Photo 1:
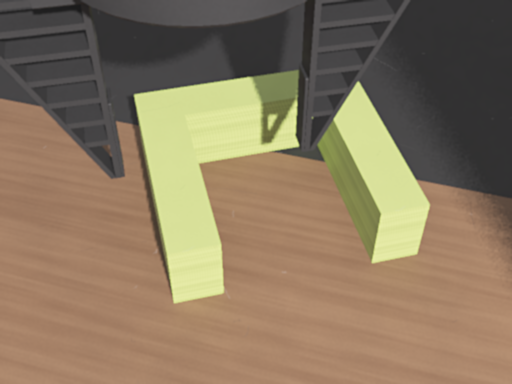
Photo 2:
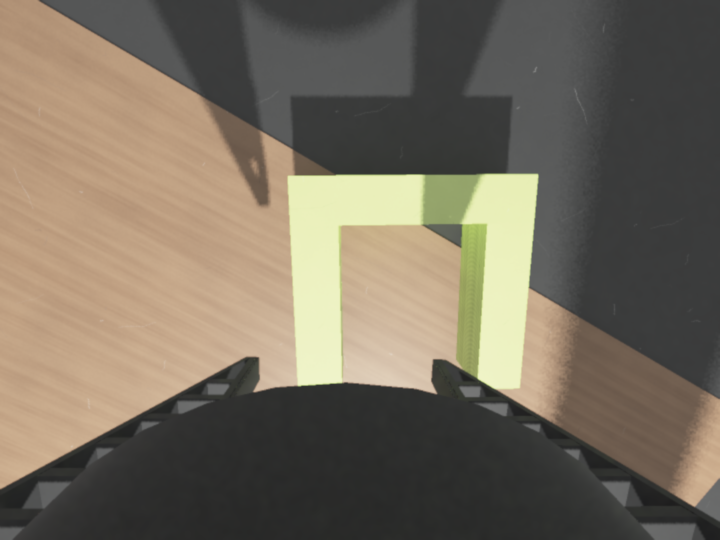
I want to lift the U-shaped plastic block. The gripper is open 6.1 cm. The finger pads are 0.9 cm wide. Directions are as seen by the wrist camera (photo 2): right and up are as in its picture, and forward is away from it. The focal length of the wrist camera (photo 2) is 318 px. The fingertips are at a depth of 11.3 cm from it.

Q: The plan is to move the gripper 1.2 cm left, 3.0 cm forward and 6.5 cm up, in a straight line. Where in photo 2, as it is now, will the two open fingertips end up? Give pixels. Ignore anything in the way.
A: [254, 201] and [390, 205]

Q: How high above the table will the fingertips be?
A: 0.9 cm

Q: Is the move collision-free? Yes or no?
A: No
